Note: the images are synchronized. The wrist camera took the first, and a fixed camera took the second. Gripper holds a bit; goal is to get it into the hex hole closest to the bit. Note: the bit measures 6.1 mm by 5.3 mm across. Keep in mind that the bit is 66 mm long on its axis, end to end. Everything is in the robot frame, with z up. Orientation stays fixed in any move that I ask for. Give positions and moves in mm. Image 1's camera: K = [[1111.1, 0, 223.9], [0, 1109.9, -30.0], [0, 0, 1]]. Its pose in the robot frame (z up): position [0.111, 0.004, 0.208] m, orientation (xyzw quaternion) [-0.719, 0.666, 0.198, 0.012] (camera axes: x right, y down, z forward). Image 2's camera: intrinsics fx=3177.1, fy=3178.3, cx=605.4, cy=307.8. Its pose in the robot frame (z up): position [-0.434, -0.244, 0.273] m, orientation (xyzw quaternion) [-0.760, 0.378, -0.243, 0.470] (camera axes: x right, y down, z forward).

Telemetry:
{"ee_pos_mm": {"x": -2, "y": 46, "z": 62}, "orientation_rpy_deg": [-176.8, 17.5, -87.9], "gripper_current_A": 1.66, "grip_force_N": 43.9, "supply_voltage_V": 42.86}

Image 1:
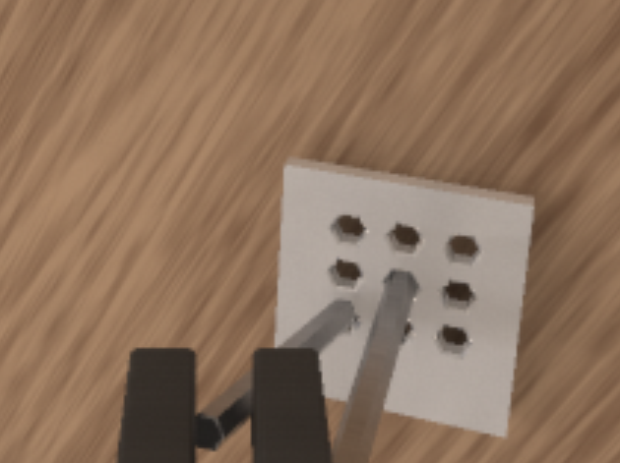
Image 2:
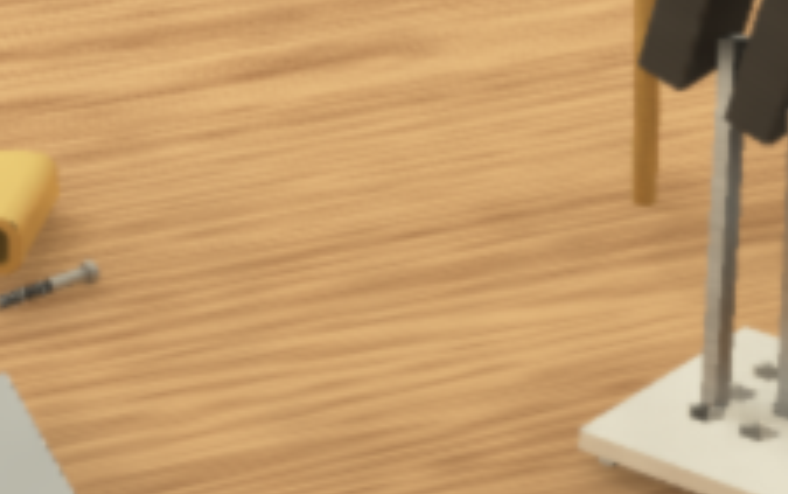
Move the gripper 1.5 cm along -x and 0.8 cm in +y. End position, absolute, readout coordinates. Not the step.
{"x": -17, "y": 54, "z": 62}
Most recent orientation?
[-176.8, 17.5, -87.9]
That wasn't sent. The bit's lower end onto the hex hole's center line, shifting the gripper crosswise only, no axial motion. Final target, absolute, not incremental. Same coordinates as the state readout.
{"x": -4, "y": 46, "z": 62}
